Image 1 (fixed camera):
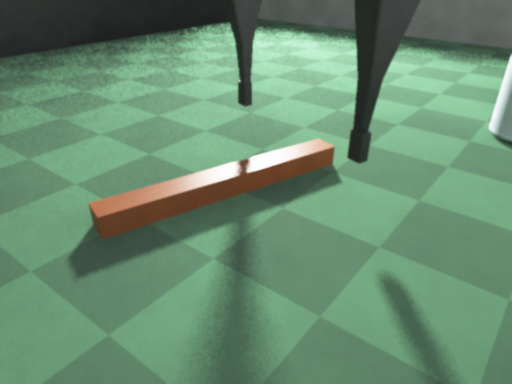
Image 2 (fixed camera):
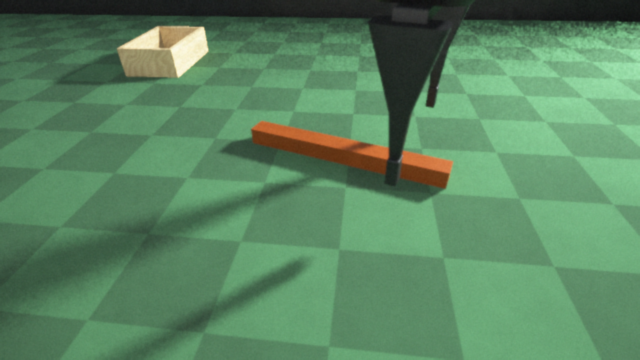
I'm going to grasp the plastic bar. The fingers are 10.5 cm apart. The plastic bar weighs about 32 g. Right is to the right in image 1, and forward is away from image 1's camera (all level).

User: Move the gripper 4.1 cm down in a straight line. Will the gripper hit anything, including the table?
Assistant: Yes
